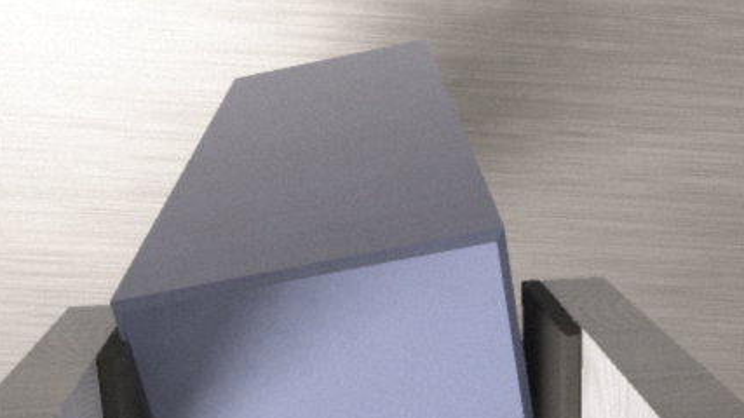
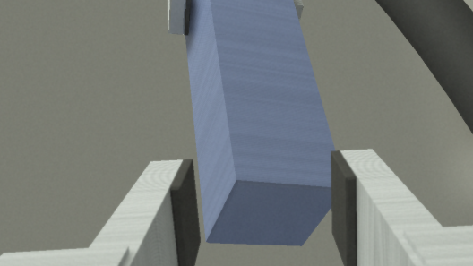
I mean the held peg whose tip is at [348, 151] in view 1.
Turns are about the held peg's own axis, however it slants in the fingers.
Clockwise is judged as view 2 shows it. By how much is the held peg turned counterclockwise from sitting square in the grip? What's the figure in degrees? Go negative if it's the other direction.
-9
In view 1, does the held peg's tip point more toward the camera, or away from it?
Away
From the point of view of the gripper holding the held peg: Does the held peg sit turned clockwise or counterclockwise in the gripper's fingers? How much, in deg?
9° counterclockwise
